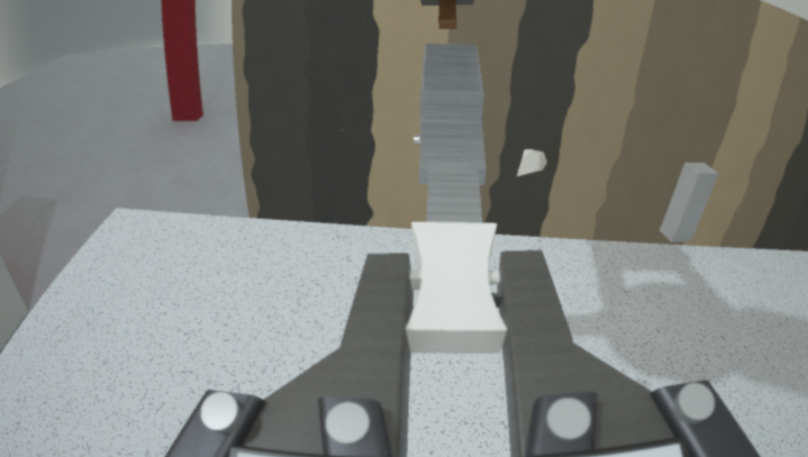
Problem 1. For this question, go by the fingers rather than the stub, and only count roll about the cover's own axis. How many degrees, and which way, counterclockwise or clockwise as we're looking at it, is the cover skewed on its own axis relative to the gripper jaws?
3 degrees clockwise

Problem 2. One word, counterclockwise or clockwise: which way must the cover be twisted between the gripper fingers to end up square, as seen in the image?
counterclockwise

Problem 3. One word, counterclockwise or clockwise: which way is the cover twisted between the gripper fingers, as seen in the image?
clockwise

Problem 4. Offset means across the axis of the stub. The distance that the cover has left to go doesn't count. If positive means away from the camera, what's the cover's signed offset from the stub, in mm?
+2 mm

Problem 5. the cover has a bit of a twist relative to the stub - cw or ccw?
cw

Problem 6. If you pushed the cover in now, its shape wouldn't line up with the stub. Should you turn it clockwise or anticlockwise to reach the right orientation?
Turn it anticlockwise.
